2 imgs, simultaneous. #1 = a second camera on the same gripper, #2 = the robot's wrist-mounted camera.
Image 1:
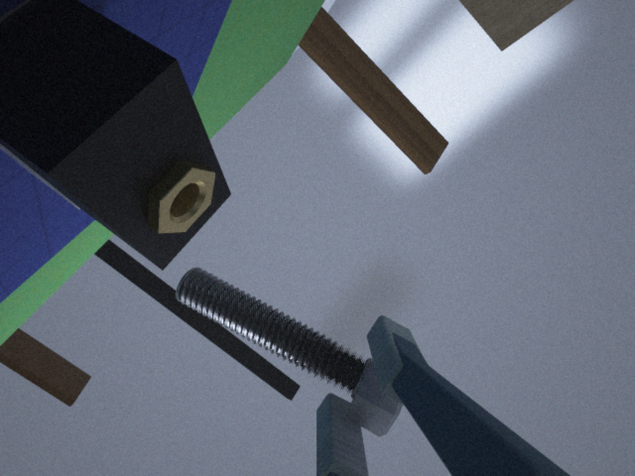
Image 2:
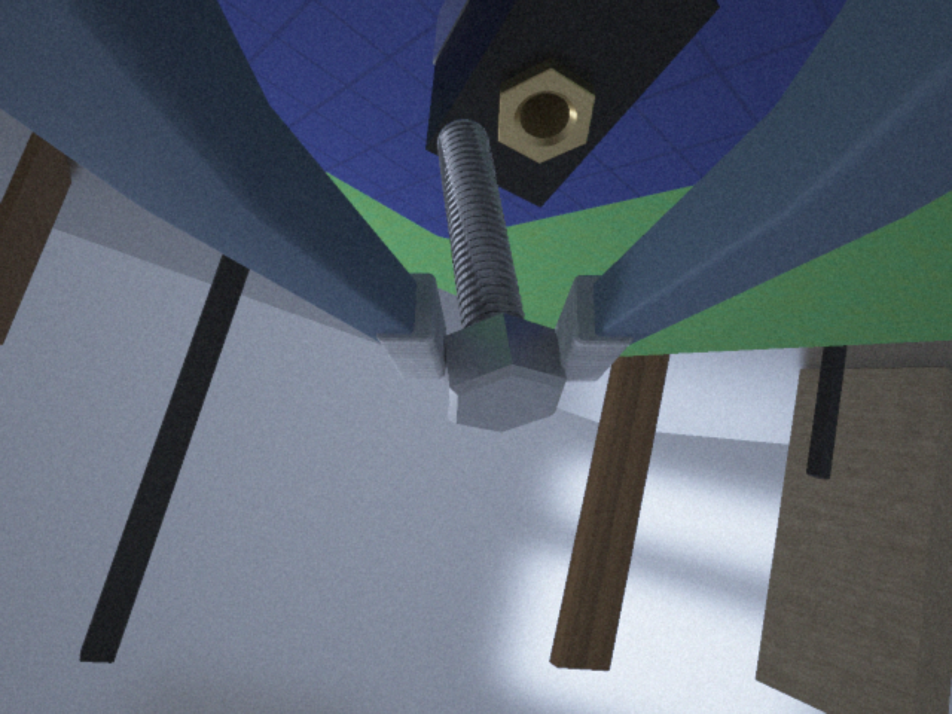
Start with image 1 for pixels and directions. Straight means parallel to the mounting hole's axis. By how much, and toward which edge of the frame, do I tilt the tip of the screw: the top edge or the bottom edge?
7.6° toward the top edge
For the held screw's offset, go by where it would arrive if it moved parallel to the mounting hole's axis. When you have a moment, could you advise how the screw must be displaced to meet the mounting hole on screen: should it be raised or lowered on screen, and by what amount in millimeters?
Raised, 26.7 mm
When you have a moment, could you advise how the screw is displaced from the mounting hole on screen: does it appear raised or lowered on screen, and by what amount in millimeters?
Lowered, 26.7 mm
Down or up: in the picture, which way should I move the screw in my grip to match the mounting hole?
up
